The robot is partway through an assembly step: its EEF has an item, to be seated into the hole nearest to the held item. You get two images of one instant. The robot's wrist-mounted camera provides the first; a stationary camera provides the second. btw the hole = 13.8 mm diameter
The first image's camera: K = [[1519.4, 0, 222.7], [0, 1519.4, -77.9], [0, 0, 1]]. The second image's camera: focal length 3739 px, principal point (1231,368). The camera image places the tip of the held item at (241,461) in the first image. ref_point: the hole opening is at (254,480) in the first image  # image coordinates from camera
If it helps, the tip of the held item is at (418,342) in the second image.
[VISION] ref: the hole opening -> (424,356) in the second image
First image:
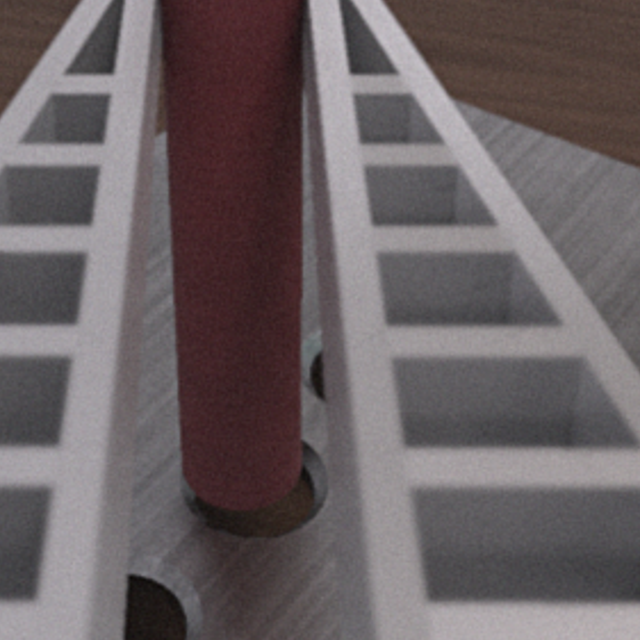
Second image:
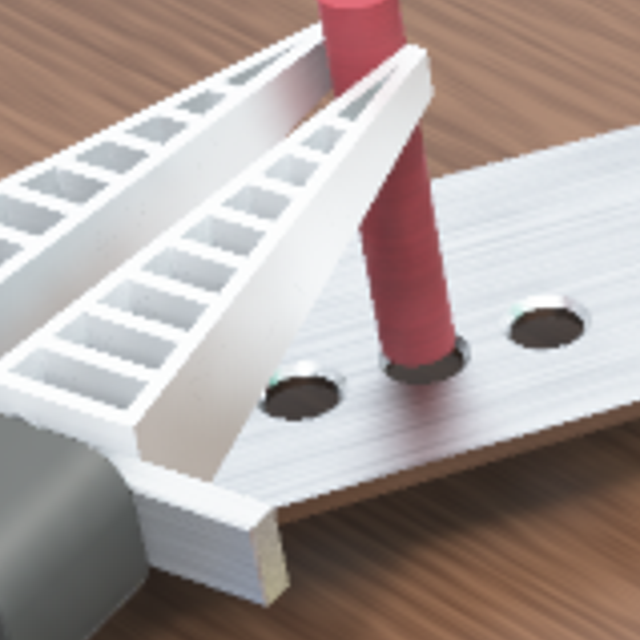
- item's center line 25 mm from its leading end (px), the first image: (237,290)
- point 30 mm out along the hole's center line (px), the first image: (256,267)
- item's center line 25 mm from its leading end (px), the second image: (398,231)
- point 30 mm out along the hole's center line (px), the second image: (407,220)
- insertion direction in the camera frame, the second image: [-0.03, 0.79, 0.61]
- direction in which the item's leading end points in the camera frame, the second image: [0.00, 0.78, 0.63]
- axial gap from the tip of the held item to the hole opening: 2.3 mm
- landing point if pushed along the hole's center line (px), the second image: (419,352)
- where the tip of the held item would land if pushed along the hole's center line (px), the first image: (241,476)
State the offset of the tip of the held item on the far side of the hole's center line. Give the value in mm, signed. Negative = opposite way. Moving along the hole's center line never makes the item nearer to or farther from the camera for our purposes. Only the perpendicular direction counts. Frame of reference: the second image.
1.3
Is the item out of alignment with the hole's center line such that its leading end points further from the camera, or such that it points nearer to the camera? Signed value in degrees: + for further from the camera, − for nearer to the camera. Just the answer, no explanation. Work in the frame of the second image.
1
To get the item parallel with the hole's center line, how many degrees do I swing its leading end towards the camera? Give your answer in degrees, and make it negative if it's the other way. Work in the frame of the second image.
1
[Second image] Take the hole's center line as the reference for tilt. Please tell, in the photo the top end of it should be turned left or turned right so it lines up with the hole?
right
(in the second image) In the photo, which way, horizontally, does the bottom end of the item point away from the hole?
Right
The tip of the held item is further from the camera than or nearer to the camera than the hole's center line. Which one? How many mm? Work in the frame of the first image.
0.5 mm further
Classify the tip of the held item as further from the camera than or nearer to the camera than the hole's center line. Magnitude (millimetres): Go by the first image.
0.5 mm further
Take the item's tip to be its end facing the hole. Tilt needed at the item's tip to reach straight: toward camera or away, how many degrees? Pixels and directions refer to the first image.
Toward, 2°
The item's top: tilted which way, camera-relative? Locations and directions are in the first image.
Toward the camera.
